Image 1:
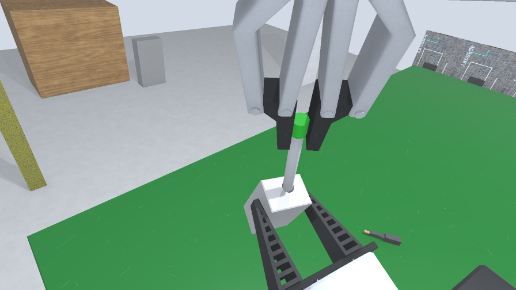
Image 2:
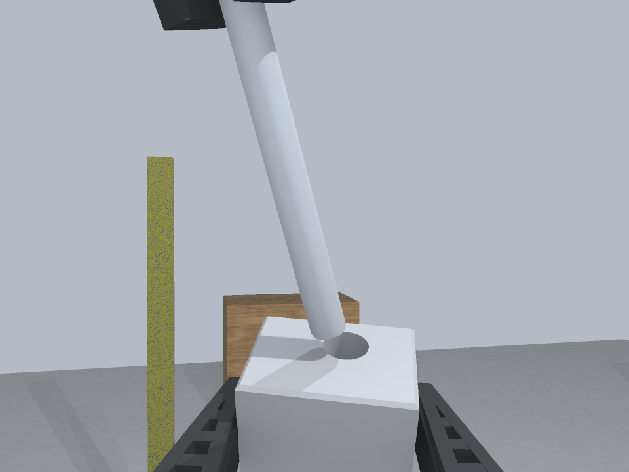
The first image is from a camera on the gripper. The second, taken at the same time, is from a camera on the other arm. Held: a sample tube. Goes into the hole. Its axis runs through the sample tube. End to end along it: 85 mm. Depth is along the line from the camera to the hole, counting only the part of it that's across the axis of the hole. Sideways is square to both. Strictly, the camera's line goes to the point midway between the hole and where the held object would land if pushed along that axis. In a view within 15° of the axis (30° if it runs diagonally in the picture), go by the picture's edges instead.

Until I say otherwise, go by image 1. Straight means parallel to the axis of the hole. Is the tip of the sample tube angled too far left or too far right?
Too far right

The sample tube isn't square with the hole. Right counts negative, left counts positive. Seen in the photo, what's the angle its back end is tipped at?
13°

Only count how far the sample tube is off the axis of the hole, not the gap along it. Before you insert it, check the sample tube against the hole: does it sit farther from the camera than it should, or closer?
Closer
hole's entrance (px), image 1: [288, 186]
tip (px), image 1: [287, 187]
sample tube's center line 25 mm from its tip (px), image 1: [290, 172]
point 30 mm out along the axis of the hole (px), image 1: [303, 169]
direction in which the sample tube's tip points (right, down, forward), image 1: [-0.01, 0.58, 0.81]
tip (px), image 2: [329, 331]
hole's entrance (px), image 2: [345, 345]
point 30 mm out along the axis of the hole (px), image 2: [350, 226]
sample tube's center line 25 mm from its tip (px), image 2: [301, 227]
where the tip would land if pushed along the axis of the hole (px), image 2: [328, 349]
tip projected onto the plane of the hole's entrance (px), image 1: [285, 190]

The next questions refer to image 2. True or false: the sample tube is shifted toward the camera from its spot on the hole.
True

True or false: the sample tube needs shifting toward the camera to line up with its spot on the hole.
False
